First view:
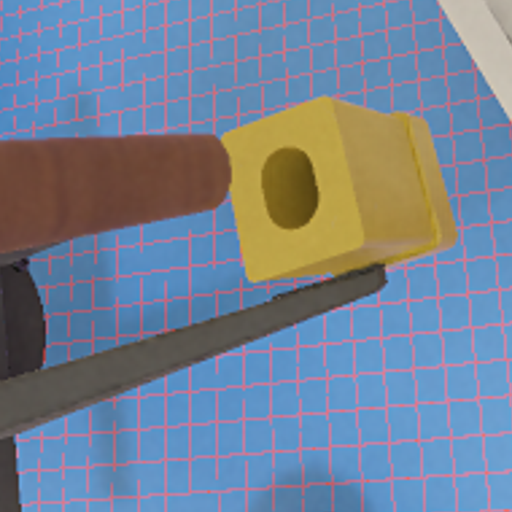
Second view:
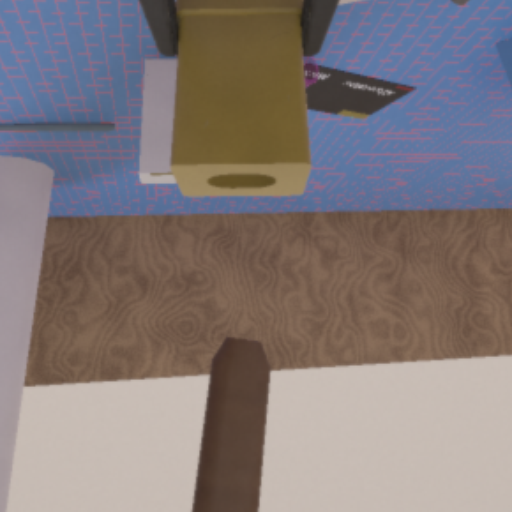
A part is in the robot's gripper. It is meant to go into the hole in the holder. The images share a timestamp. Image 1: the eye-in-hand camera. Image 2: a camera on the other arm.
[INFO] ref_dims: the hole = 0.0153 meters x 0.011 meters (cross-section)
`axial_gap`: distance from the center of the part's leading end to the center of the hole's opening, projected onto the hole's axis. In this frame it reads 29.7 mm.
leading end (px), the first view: (218, 170)
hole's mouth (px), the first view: (289, 187)
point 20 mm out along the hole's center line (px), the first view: (229, 182)
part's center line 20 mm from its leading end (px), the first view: (142, 179)
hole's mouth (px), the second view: (241, 181)
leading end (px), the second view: (244, 339)
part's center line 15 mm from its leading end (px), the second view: (233, 434)
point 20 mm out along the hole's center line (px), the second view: (242, 282)
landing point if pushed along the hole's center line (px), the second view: (243, 187)
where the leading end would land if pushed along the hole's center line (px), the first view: (310, 179)
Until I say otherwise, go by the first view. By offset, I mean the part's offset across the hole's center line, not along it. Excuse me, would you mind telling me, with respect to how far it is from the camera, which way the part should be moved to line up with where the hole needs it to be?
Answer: Farther from the camera
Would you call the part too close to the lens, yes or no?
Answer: Yes
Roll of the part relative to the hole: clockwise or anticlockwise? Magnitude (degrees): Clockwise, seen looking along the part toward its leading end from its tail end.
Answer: 11° clockwise
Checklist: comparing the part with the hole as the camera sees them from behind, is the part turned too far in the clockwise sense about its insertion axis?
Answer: Yes
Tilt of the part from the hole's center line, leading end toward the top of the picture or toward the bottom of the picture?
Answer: up
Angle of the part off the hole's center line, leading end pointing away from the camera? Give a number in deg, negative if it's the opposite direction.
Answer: 5
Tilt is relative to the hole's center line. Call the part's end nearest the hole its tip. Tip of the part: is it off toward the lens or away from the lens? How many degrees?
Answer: Away from the lens, 5°
